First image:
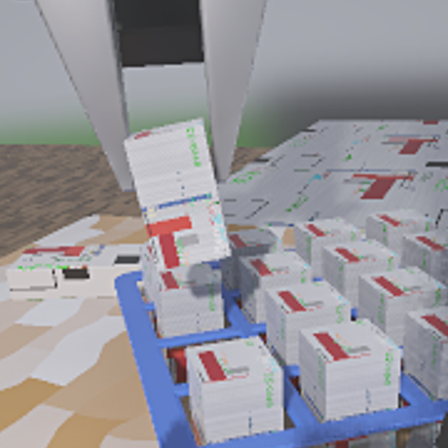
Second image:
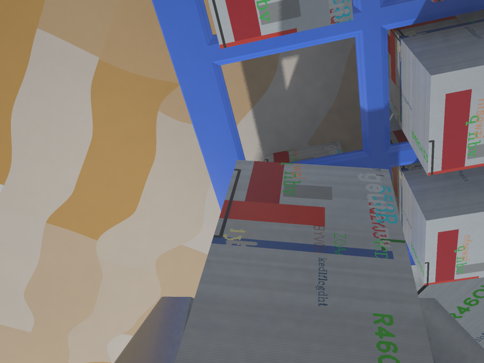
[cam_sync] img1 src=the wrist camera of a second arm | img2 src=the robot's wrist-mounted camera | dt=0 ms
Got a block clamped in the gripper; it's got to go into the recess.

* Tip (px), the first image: (194, 253)
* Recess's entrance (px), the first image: (208, 355)
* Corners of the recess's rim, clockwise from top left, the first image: (160, 344), (238, 332), (261, 368), (174, 383)
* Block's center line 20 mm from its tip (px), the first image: (181, 199)
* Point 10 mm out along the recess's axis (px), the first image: (206, 333)
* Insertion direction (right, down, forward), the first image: [0.06, 0.89, 0.45]
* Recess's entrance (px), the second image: (296, 112)
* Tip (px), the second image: (306, 223)
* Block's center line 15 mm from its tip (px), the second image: (303, 280)
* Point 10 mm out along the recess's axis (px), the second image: (300, 131)
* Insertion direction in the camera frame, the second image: [0.00, -0.60, 0.80]
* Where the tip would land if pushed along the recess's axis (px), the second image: (288, 114)
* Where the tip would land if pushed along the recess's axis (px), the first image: (202, 357)
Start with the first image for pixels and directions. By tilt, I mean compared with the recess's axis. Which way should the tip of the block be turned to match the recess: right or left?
Left
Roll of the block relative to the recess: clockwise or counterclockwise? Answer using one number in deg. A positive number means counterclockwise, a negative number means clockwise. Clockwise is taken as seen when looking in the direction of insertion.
-11
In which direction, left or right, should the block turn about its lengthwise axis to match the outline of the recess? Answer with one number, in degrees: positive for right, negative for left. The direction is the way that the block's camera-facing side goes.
11
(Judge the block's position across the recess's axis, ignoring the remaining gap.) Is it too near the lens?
Yes
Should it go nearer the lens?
No
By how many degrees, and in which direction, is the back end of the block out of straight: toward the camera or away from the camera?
4°, away from the camera
